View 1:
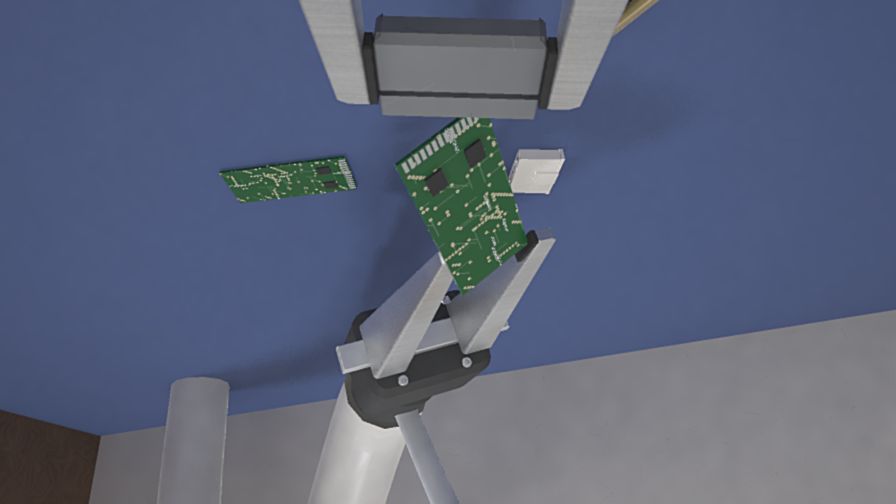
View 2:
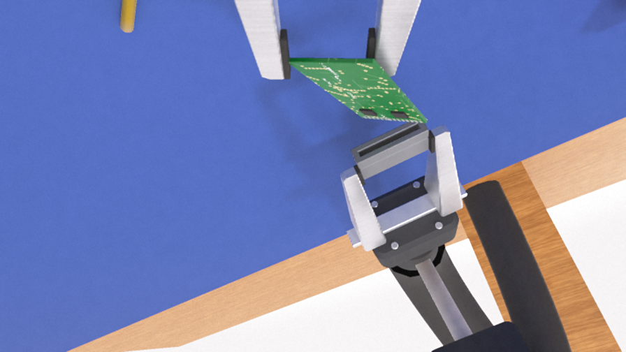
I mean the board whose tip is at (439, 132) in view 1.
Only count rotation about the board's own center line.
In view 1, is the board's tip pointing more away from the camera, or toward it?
Toward
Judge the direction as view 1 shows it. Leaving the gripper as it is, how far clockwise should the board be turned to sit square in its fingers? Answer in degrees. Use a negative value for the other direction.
12
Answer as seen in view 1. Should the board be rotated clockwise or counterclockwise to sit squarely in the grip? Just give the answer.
Clockwise
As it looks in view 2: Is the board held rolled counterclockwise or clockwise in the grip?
Clockwise
